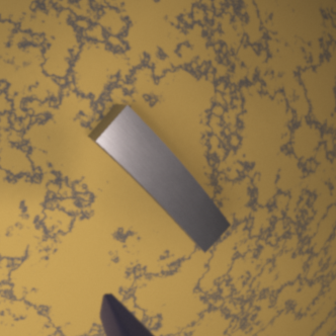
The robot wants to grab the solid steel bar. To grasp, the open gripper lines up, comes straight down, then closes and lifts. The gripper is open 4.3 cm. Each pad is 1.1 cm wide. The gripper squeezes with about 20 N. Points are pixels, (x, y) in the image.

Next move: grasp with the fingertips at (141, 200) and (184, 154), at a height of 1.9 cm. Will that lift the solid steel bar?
Yes
